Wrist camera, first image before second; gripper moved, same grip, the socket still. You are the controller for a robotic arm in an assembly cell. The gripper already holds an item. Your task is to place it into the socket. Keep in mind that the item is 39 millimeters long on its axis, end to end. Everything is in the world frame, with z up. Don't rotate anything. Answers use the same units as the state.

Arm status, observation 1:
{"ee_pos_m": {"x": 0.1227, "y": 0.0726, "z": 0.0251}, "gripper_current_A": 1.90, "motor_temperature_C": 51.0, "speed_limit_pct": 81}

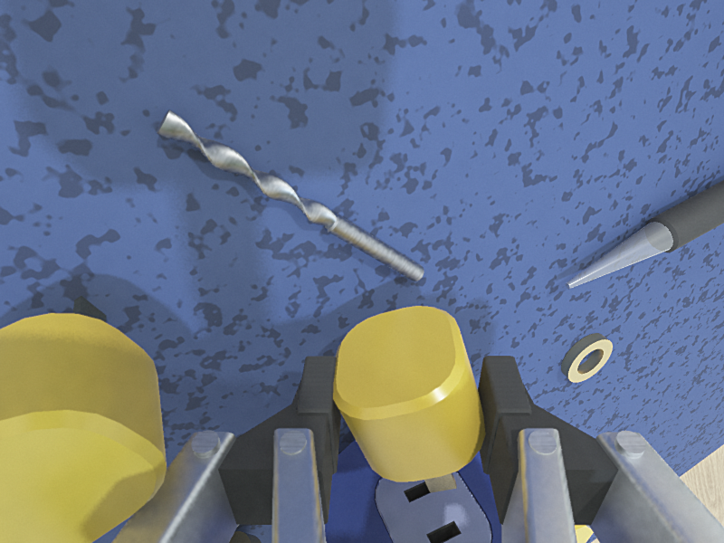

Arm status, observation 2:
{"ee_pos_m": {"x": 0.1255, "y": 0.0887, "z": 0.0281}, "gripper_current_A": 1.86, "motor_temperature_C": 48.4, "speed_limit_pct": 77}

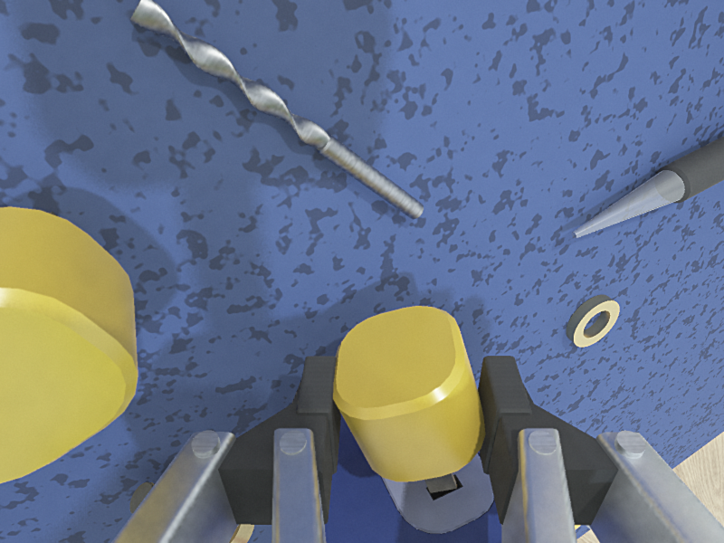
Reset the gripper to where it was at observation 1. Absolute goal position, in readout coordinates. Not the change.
{"x": 0.1227, "y": 0.0726, "z": 0.0251}
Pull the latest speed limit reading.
77%
